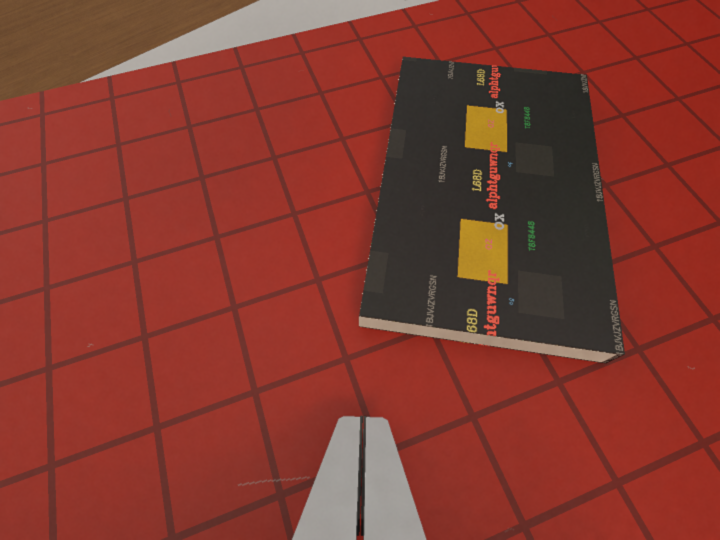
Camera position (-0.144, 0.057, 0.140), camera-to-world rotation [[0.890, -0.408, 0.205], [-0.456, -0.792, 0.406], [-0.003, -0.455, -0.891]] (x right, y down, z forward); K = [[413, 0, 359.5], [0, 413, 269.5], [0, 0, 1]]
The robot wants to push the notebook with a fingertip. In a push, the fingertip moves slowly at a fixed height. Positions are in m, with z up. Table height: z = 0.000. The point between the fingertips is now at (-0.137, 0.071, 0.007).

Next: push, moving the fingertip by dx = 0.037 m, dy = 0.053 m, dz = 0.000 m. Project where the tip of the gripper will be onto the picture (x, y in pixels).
(384, 242)

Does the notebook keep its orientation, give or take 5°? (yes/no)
no

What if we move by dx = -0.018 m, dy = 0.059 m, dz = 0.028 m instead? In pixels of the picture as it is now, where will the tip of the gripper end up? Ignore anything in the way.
(217, 251)
